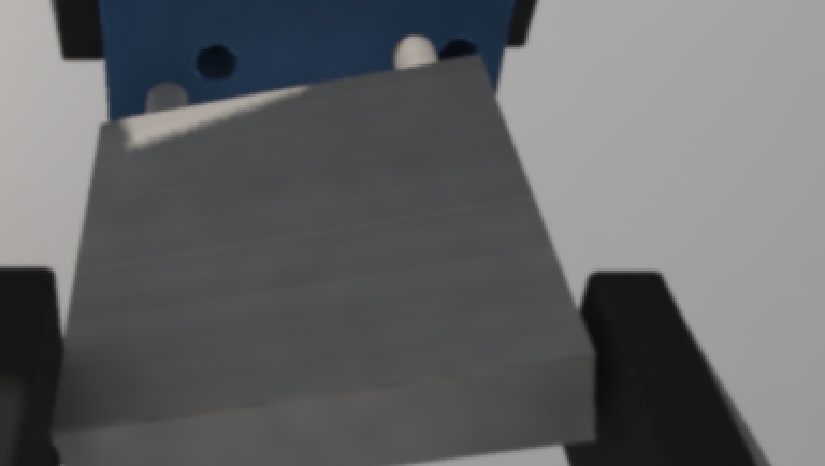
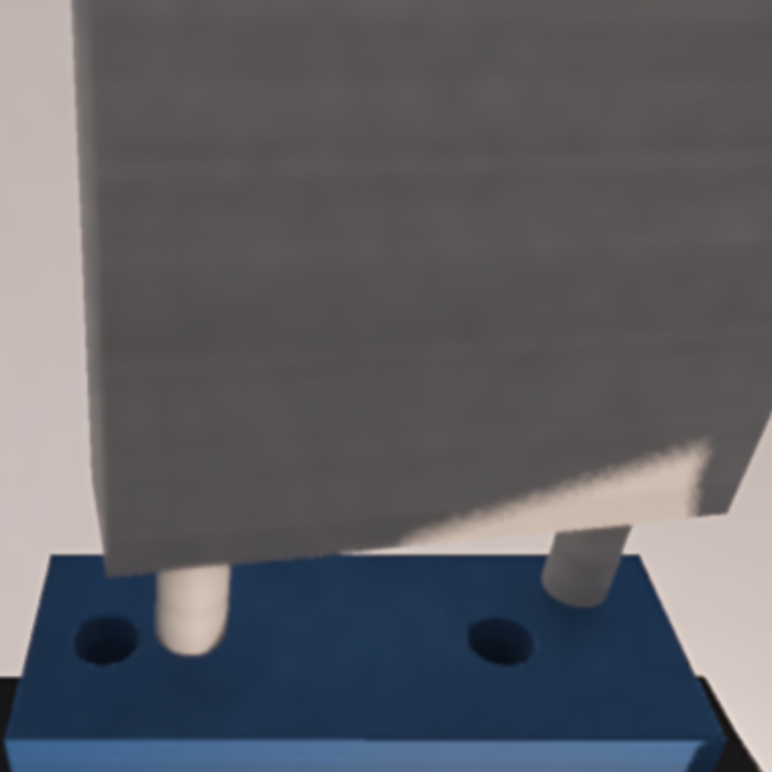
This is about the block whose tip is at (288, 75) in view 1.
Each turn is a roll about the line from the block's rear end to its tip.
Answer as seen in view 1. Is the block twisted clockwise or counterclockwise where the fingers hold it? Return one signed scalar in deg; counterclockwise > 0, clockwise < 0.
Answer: +12.6

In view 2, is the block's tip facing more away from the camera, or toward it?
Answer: Away

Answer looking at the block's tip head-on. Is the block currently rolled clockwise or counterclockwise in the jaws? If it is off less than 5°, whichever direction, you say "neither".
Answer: Clockwise
